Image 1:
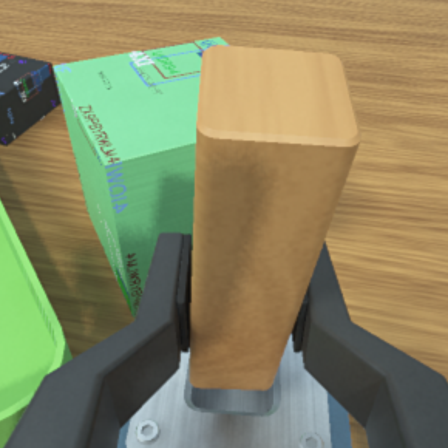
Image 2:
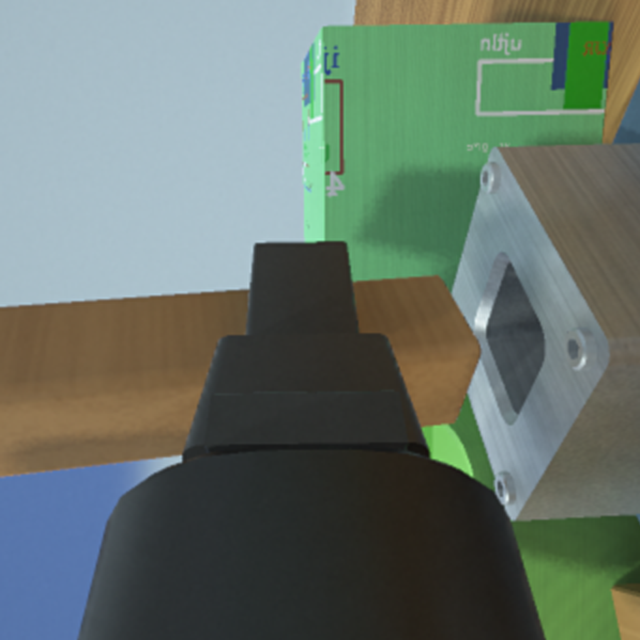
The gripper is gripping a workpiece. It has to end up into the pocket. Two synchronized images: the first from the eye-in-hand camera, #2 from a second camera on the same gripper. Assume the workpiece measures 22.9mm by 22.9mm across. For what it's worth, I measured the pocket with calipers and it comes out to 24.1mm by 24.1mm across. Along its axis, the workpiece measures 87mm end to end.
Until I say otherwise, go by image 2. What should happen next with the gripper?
Swing the workpiece's rear end 2.9° up in the image and 7.0° farther from the camera, pivoting on its tip. Twist it 3.8° clockwise, as seen from its rear end. Move the workpiece 0.0016 m up in the image. Then slide it straight in.
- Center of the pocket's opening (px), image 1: (234,369)
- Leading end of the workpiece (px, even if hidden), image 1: (231,350)
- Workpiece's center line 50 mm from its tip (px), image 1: (250,241)
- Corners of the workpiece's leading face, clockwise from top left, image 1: (195,316), (267,319), (270,389), (191,386)
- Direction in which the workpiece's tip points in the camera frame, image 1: [-0.08, 0.63, 0.77]
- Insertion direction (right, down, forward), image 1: [-0.03, 0.72, 0.69]
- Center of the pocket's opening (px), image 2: (504,338)
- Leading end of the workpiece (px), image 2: (447,348)
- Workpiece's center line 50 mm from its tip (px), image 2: (199,371)
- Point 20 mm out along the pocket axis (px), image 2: (407,341)
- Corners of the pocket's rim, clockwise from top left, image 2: (501,254), (543,344), (508,422), (475,332)
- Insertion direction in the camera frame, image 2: [1.00, -0.03, 0.05]
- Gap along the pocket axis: 0.0119 m
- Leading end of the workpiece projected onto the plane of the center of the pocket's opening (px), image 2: (505,345)
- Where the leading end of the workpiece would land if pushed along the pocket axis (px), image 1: (230,373)
